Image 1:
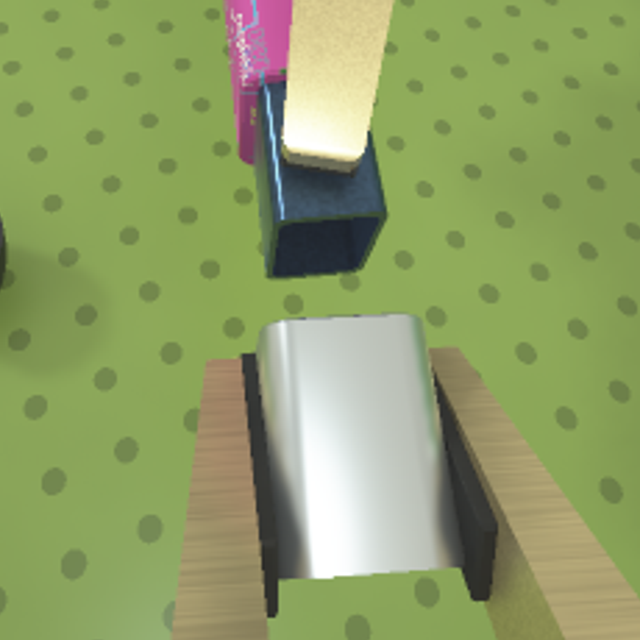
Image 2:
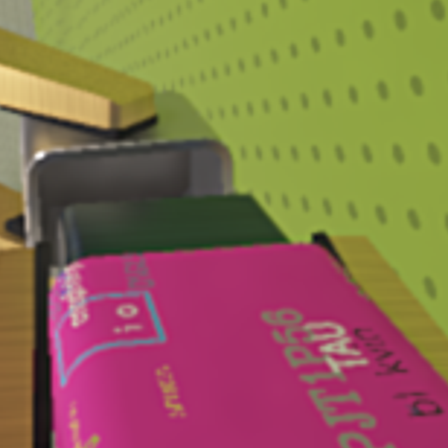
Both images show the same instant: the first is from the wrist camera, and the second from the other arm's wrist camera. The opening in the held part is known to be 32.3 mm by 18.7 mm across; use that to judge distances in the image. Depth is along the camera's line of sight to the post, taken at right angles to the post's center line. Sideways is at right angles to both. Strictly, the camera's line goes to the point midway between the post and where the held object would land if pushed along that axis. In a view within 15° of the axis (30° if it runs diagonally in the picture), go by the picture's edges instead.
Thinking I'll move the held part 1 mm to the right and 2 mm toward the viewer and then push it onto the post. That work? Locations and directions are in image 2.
Not yet. That move goes the wrong way. Tilt the held part's rear end 2° away from the viewer, pivoting on its leading end. Shift the held part 1 mm to the right and 2 mm away from the viewer. Then push it straight on.
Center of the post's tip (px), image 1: (322, 249)
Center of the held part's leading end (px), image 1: (329, 346)
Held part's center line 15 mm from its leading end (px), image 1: (341, 455)
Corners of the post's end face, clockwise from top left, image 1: (273, 220), (391, 210), (361, 272), (265, 281)
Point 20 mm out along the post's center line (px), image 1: (340, 376)
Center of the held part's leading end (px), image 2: (132, 208)
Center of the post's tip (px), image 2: (161, 255)
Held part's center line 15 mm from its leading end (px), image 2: (119, 174)
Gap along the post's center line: 16 mm
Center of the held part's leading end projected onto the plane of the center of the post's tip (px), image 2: (149, 247)
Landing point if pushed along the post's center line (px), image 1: (314, 246)
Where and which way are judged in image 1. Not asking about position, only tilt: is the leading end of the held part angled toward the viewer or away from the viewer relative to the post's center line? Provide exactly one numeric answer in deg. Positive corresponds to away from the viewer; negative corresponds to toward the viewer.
1
